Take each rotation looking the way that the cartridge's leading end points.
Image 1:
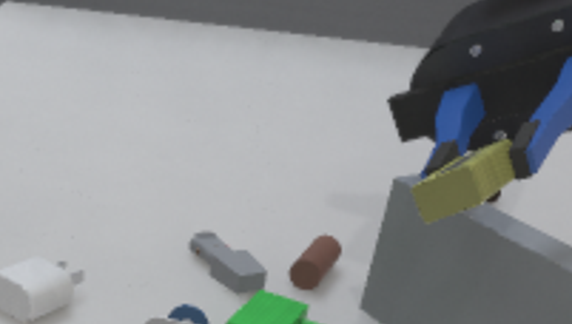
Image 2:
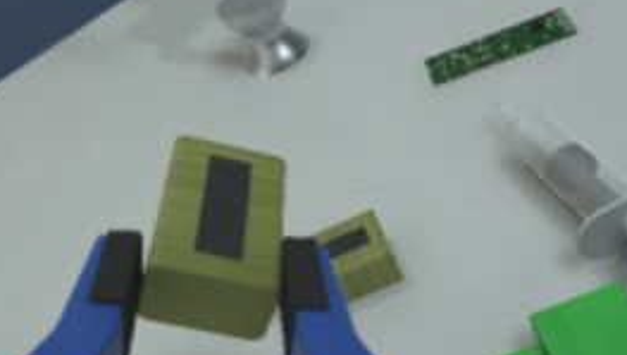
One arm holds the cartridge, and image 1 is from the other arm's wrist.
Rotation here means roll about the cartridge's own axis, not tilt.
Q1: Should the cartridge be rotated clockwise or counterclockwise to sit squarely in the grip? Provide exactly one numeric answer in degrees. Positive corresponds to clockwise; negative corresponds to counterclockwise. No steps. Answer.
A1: -10
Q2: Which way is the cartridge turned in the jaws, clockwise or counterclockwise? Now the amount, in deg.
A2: 10° clockwise
